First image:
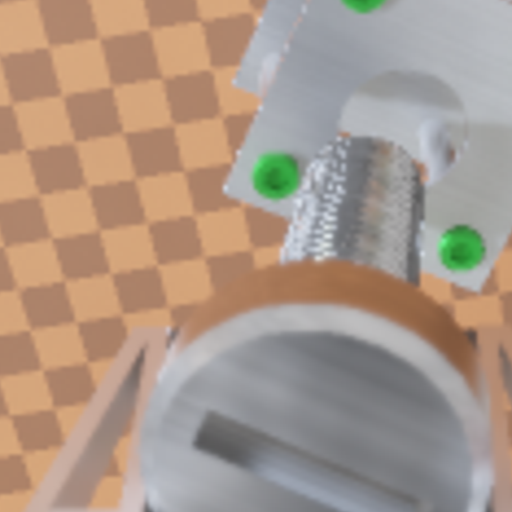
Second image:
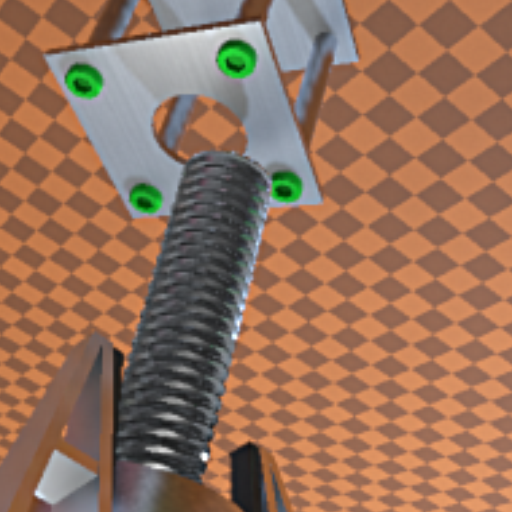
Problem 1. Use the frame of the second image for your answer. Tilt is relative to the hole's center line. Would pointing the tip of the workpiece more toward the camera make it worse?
Yes
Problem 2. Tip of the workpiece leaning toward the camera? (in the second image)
Yes
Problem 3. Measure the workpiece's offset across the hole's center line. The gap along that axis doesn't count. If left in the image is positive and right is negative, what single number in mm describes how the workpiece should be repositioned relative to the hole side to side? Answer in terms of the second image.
+7 mm
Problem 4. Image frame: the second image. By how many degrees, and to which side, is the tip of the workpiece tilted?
3° to the left
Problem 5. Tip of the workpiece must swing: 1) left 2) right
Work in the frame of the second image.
2
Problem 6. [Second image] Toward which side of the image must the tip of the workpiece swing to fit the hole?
Right
